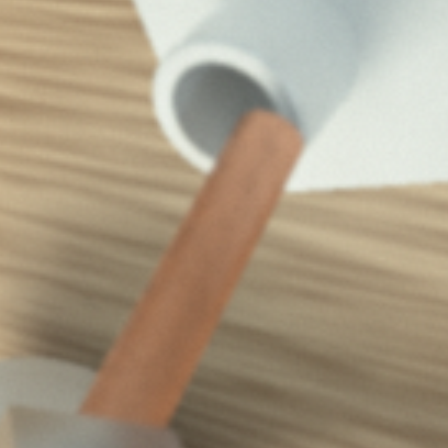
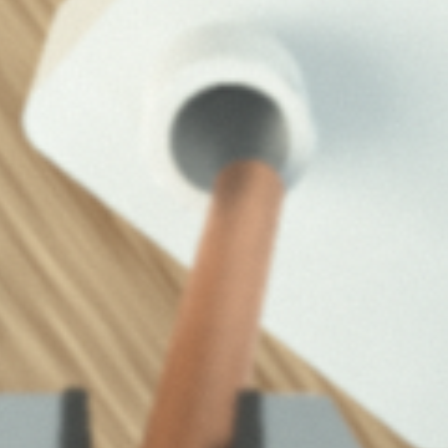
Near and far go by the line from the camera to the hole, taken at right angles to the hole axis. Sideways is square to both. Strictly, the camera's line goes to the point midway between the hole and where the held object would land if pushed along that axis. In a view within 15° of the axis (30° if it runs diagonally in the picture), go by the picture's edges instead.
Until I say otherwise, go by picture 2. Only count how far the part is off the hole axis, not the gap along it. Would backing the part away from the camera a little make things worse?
Yes

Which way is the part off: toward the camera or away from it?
Away from the camera, 4 mm.

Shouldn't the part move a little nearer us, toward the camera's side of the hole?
Yes

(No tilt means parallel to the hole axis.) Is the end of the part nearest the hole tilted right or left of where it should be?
right

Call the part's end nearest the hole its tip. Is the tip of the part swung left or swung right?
It's swung right.

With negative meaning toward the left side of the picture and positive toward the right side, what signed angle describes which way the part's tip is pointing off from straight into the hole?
+11°

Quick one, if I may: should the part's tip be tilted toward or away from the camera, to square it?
Away

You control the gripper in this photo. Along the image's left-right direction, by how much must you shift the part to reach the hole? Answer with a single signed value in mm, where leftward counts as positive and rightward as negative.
+1 mm

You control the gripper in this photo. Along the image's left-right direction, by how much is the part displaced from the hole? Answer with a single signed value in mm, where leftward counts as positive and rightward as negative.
-1 mm
